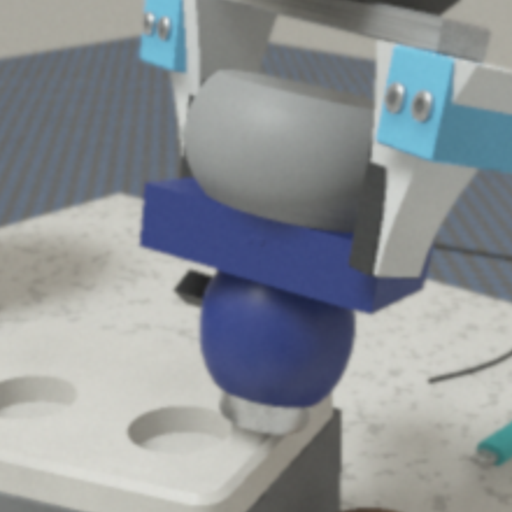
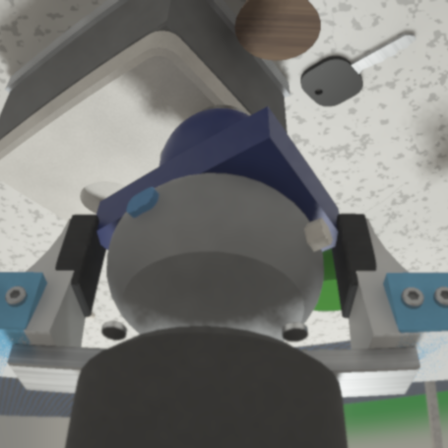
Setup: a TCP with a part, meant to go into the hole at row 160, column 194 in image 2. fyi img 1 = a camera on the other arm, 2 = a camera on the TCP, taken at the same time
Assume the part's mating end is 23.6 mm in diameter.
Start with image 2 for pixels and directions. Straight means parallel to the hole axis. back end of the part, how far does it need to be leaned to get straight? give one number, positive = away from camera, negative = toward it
+13°
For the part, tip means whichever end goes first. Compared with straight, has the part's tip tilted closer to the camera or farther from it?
Farther from the camera.
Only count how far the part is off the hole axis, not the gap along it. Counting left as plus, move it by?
9.7 mm
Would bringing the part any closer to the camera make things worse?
Yes
